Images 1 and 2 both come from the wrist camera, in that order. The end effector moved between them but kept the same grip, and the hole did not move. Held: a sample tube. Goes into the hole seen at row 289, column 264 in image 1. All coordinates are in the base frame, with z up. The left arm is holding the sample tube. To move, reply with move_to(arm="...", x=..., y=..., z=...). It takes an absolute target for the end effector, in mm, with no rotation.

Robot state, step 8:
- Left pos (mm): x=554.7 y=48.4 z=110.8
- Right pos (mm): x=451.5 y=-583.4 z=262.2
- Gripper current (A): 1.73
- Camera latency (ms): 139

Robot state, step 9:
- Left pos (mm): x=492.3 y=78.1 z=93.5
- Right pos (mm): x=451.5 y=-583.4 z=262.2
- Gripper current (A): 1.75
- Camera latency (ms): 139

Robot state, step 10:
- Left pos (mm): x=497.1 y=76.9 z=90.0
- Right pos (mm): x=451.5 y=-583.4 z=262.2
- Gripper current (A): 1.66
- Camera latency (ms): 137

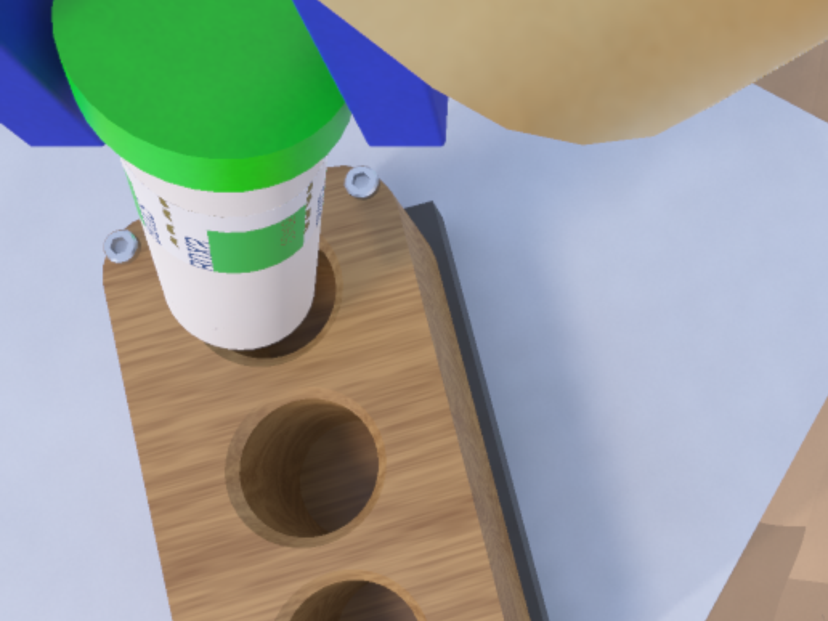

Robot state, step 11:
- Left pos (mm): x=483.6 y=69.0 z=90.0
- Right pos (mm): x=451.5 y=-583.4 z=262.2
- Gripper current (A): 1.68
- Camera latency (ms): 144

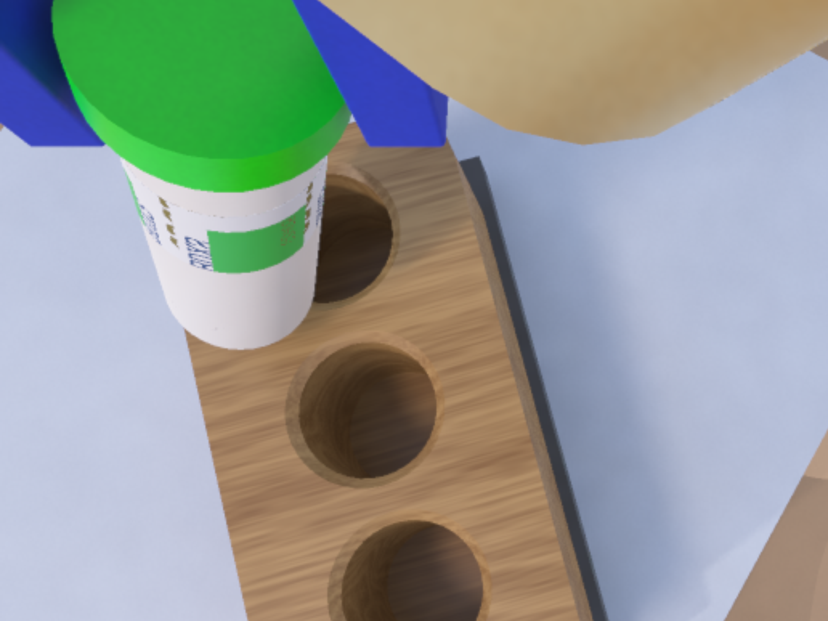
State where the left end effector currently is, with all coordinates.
x=483.6 y=69.0 z=90.0
